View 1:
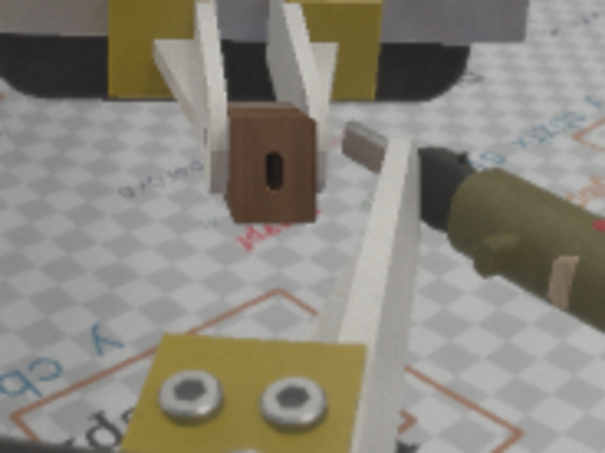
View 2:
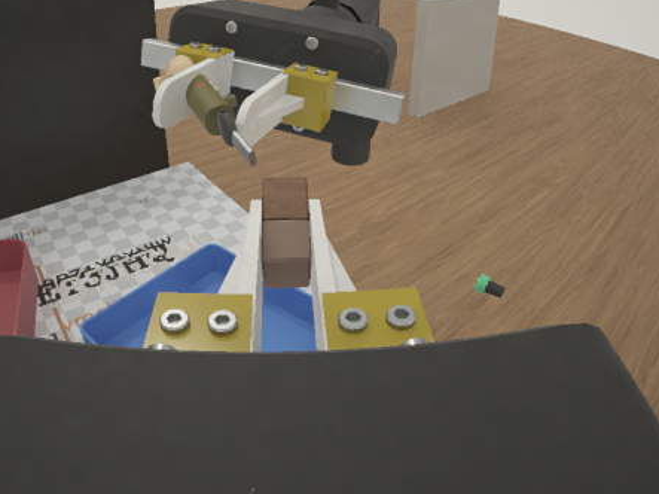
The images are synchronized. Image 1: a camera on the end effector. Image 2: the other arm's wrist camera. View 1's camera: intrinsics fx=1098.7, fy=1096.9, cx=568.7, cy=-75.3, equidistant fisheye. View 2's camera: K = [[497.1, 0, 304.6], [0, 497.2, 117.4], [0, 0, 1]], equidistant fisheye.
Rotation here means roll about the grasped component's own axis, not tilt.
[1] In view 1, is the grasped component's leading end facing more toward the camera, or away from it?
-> Away

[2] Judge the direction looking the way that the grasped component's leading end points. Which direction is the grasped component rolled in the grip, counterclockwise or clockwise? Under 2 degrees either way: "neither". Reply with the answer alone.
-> Clockwise

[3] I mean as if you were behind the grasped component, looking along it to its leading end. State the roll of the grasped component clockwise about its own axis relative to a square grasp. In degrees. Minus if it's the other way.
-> 13

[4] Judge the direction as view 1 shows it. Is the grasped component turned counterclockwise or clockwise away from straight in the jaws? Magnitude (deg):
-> 13 degrees clockwise
